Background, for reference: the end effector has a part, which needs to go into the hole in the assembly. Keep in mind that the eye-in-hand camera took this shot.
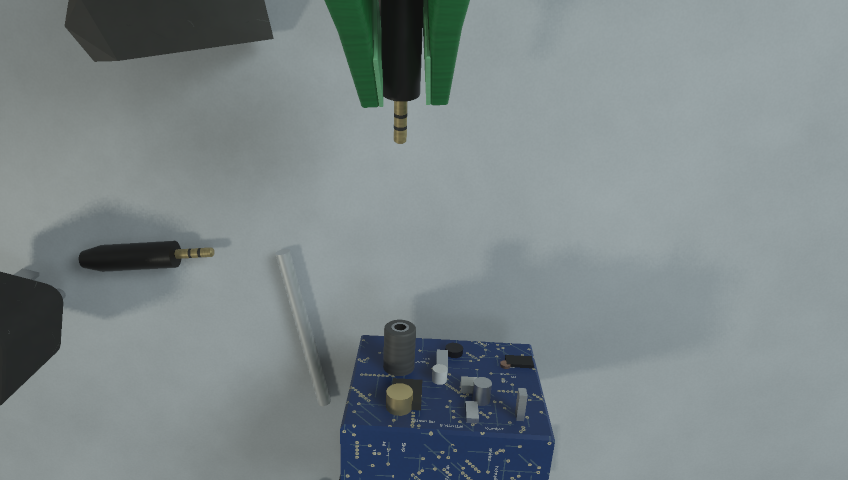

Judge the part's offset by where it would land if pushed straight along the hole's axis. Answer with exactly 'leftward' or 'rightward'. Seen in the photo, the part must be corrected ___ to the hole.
rightward
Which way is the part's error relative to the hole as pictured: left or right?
Left
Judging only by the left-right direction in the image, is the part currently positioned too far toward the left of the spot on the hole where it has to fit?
Yes
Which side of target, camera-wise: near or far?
Near.
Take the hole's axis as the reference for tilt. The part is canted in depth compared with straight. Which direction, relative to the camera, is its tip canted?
Away from the camera
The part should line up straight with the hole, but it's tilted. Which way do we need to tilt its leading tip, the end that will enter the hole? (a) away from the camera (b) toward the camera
b
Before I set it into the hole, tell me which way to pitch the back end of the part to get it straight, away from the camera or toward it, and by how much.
Away from the camera by 15°
